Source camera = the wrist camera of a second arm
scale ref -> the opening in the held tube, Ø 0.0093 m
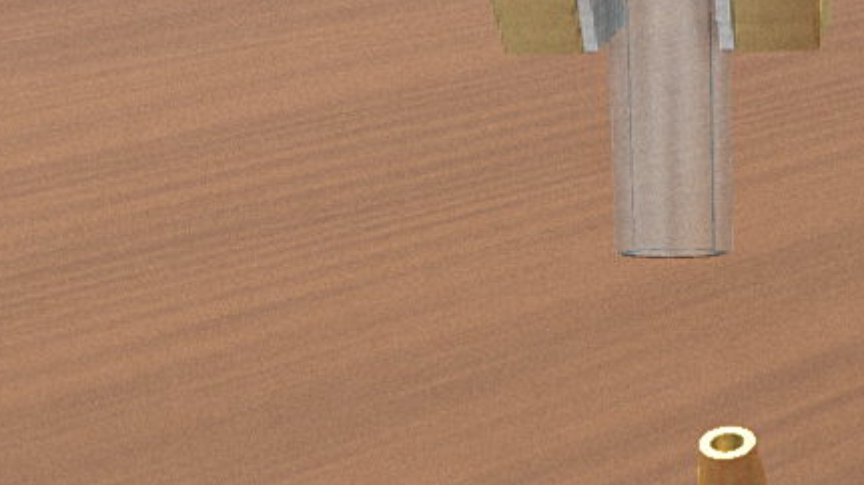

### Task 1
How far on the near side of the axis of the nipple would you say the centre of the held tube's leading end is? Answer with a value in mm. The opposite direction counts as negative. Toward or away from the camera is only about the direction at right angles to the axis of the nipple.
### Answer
-2.0
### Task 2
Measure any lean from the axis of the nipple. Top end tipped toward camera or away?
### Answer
away
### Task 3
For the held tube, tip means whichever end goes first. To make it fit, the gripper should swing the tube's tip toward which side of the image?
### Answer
Right
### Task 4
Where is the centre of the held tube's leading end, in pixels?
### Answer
[674, 253]
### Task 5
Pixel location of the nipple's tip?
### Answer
[727, 442]
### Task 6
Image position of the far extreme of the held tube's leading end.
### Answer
[672, 248]
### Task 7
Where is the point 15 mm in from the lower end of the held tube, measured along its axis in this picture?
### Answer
[671, 120]
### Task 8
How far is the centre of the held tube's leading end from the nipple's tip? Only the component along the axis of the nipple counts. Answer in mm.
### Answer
25.6 mm
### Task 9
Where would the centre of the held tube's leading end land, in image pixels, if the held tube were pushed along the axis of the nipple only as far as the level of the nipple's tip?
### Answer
[697, 437]
